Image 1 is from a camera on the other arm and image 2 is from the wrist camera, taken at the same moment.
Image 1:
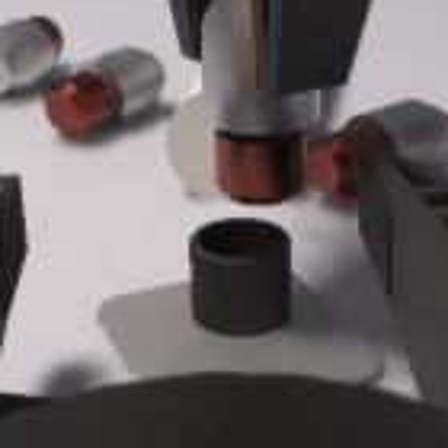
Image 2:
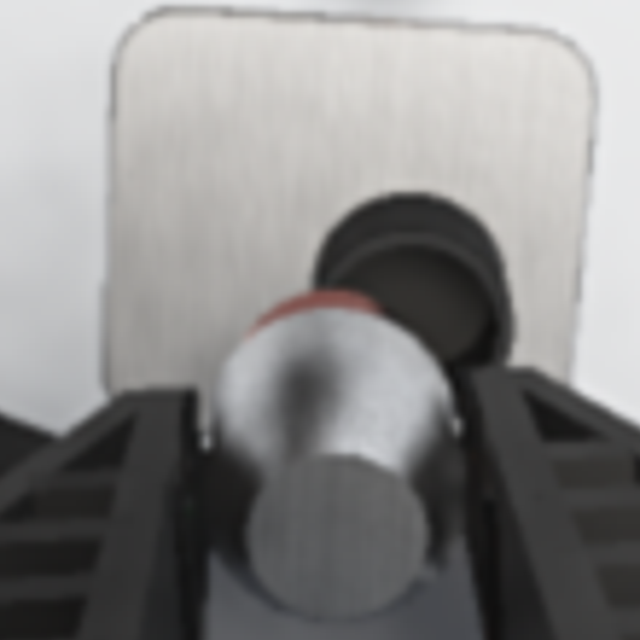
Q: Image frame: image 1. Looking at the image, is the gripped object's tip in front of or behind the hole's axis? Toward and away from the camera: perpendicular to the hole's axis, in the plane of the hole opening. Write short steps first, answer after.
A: Image 1: tip at (260, 195), hole at (240, 238)
Image 2: tip at (327, 370), hole at (410, 330)
Let g be the gap along the axis, d the offset away from image 1's camera, and s the offset to the right in image 1
s ≈ 3.6 mm
In image 1 it looks 7.3 mm out along the axis: 0.9 g + 0.44 d = 7.3
In image 2 it looks -7.1 mm across the axis (right is positive): 0.87 d - 0.49 s = -7.1
Solving: g = 11.1 mm, d = -6.1 mm
Answer: In front

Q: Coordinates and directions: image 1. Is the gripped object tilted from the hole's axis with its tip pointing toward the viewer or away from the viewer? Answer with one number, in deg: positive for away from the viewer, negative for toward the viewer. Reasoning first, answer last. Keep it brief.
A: Tip at (260, 195)
10 mm back along its center line: (260, 139)
If it were straight, that would be at (260, 140)
The difference has a component of 1.2 px away from the viewer
At about 2.16 px/mm, that's 1.2 / 2.16 = 0.6 mm
Its rear end leans asin(0.6 / 10) = 3° that way, so its tip points toward the viewer
Answer: -3
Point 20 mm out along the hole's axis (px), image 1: (238, 134)
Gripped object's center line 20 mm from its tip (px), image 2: (332, 453)
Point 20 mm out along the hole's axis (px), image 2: (412, 397)
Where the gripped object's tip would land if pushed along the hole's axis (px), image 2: (330, 334)
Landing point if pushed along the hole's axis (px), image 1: (260, 253)

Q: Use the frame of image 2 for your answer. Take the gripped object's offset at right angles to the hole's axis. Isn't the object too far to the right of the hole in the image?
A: No

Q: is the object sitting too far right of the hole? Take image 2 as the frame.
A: no
